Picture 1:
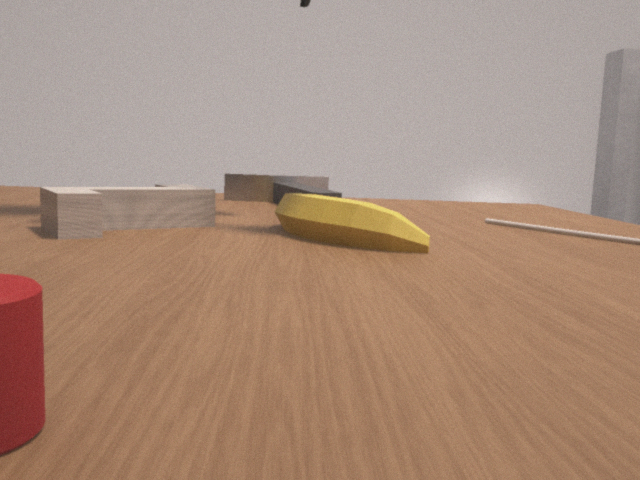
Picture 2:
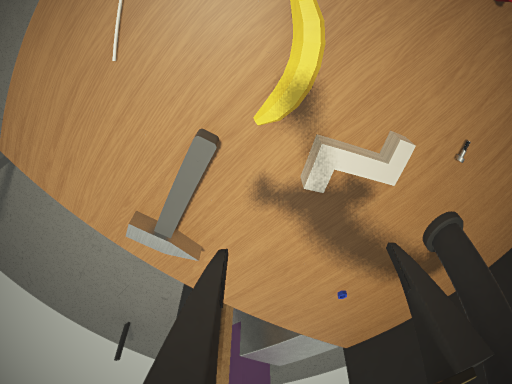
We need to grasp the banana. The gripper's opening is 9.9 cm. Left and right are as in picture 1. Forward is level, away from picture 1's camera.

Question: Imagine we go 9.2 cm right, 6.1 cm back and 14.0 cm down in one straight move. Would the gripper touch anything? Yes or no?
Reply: No
